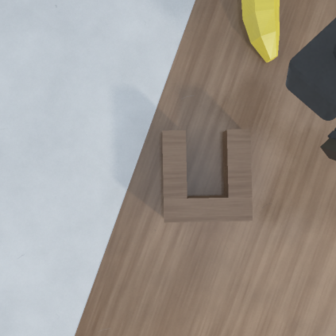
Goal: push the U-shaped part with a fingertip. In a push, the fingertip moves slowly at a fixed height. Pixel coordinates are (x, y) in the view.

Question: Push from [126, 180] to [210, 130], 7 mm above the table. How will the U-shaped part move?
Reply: It slides, and turns clockwise by about 50° (seen from above).
